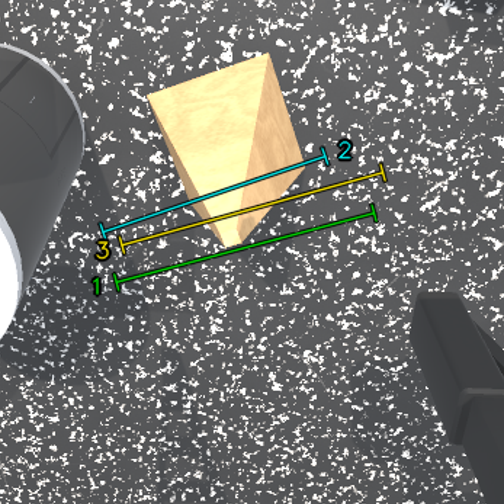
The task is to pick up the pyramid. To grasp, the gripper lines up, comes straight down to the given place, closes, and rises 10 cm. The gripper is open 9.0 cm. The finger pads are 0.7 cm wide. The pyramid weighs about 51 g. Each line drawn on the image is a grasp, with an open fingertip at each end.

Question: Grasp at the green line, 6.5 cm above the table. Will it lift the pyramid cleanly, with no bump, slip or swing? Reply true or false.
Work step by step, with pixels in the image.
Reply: Open fingertips: [116, 282] and [374, 213]
Way in: clear.
Between the pads: nothing. They close 0.5 cm to the side of it.
Answer: false
